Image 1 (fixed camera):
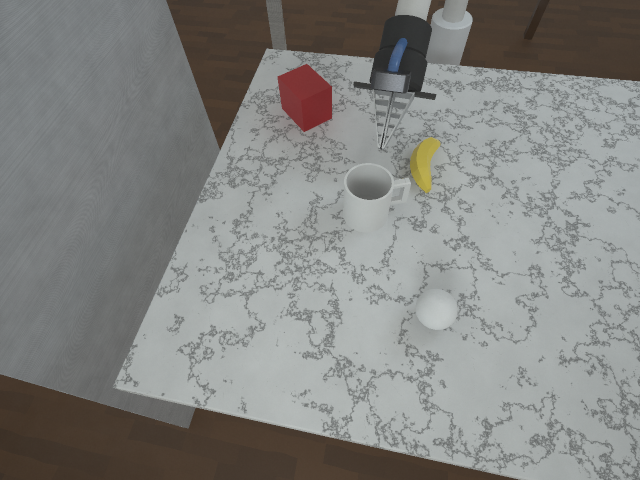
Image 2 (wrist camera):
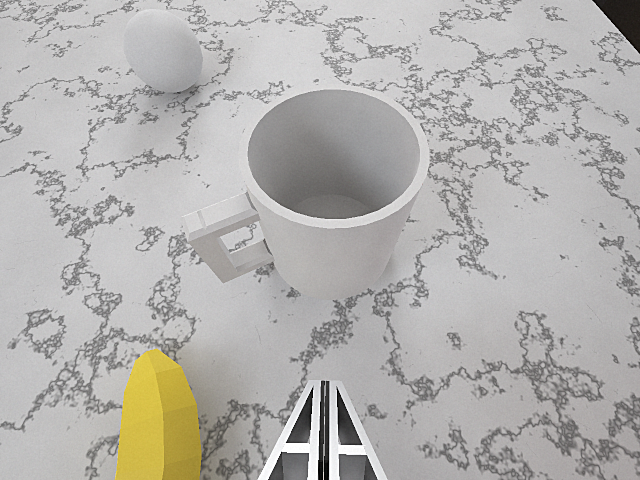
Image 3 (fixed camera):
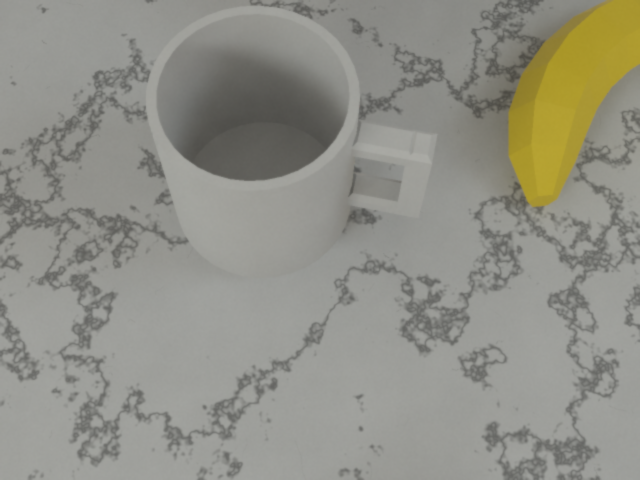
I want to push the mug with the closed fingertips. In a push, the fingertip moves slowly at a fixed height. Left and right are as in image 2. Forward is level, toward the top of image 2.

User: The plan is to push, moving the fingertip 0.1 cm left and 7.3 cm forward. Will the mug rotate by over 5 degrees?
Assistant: No.
